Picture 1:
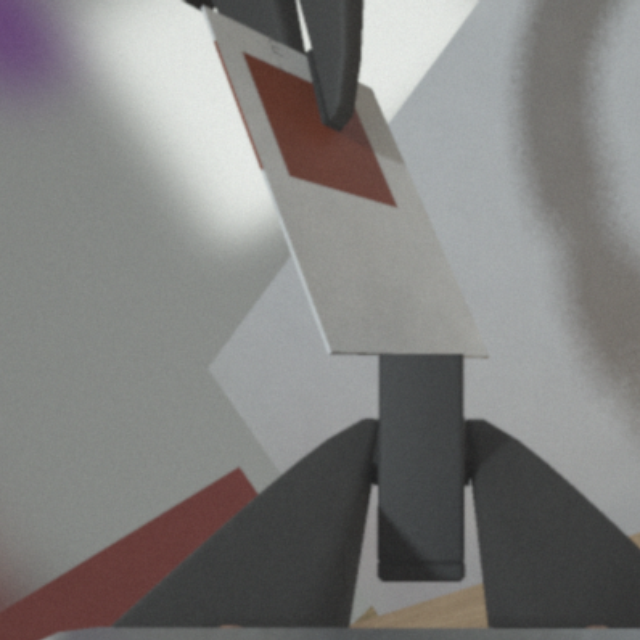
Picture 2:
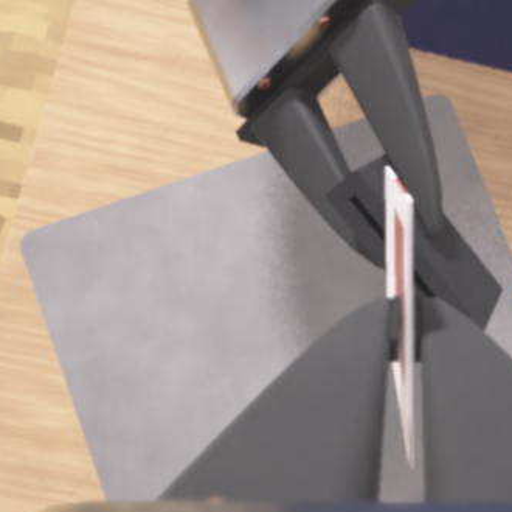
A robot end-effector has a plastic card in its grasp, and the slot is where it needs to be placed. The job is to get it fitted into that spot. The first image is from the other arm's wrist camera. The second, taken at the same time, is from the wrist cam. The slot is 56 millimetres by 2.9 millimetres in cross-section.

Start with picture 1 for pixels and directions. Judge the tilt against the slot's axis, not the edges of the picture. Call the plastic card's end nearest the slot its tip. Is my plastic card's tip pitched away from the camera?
No.
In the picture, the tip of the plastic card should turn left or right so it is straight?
left
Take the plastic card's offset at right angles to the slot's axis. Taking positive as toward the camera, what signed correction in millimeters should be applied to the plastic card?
-7.0 mm
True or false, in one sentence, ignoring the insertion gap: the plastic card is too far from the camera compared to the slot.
False, it is not too far from the camera.
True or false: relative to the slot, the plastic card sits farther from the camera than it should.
False
